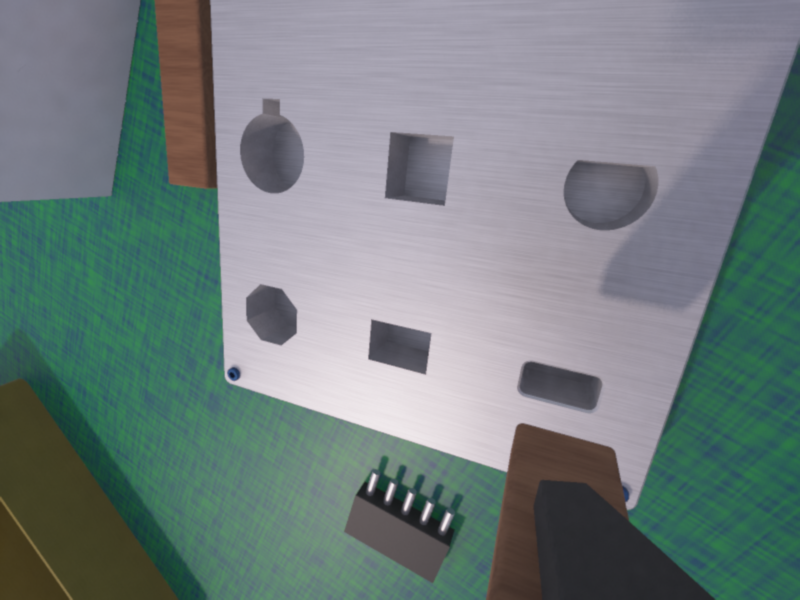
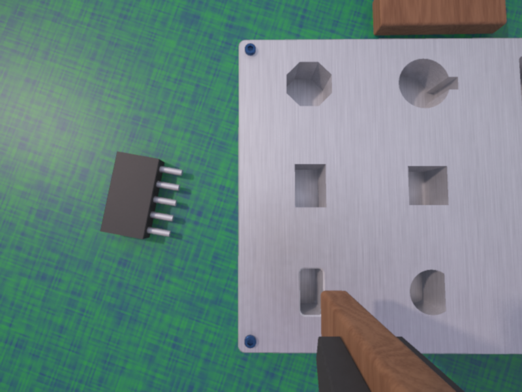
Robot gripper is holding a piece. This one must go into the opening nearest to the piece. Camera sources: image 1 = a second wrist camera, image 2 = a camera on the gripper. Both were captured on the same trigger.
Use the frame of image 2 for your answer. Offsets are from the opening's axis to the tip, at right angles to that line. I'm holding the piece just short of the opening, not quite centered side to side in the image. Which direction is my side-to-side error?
Rightward.
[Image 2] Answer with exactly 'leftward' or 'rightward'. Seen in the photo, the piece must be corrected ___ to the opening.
leftward
